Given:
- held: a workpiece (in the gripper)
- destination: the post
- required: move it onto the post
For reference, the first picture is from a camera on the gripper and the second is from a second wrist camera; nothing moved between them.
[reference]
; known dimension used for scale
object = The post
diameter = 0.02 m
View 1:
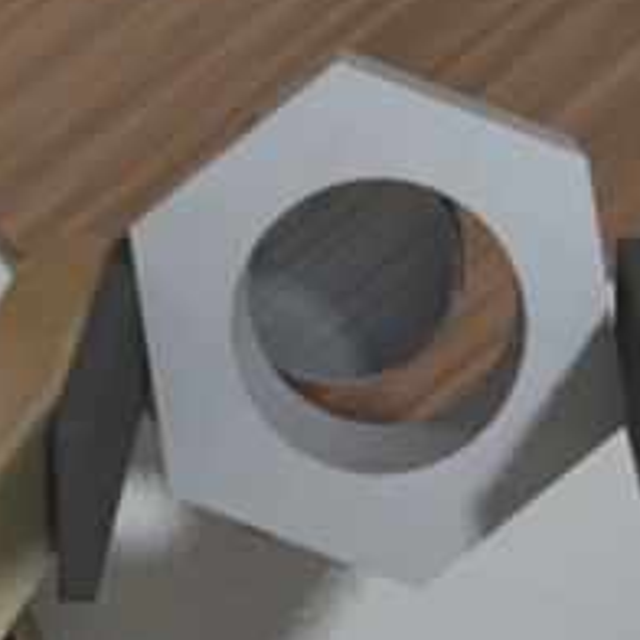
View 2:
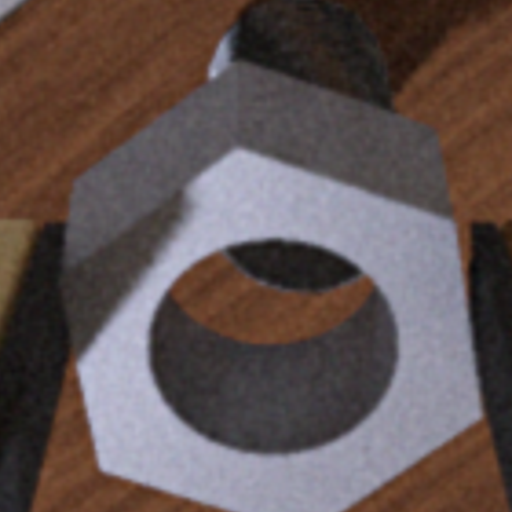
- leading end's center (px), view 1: (381, 289)
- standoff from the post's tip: 8.6 mm
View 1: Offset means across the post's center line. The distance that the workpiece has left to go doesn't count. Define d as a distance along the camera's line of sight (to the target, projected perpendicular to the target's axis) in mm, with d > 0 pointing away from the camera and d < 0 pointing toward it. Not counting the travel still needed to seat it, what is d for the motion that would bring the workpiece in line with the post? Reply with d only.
1.1
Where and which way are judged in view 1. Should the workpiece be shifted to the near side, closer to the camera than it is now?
No
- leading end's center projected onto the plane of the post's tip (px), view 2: (270, 209)
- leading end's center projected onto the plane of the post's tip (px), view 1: (382, 259)
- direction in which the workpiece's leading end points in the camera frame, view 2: [-0.01, -0.36, 0.93]
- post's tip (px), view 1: (341, 270)
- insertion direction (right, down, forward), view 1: [0.00, -0.12, 0.99]
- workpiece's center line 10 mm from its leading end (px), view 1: (380, 310)
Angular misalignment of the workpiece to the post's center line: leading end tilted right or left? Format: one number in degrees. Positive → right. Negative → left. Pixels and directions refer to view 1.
1
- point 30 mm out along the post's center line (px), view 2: (313, 336)
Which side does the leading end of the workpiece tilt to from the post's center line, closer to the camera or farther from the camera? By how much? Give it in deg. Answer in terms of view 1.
8 degrees farther
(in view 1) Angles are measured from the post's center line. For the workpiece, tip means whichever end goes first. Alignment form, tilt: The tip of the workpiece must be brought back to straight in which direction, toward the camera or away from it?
The tip must be brought back 8° toward the camera.
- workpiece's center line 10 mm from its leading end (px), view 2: (272, 303)
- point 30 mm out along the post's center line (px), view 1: (332, 391)
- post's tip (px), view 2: (305, 199)
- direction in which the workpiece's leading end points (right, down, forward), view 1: [0.01, 0.01, 1.00]
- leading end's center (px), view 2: (270, 244)
